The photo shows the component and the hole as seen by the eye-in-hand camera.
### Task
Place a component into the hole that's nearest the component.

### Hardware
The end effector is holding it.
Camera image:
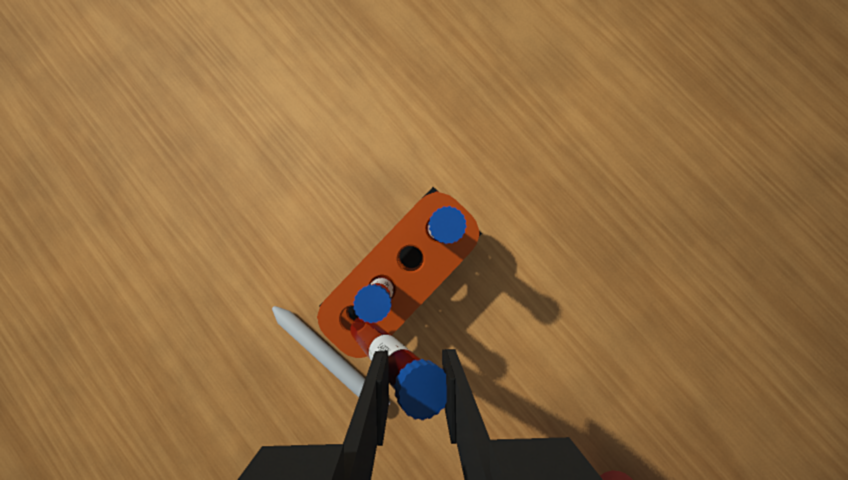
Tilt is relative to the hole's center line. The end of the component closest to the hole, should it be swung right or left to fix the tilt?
It should be swung right.

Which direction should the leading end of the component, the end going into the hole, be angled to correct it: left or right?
right

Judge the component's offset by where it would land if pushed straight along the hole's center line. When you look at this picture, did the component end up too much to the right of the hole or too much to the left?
right

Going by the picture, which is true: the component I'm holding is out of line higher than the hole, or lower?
lower

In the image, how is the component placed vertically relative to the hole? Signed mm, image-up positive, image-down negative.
-1.5 mm

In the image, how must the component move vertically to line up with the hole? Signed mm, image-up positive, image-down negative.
+1.5 mm
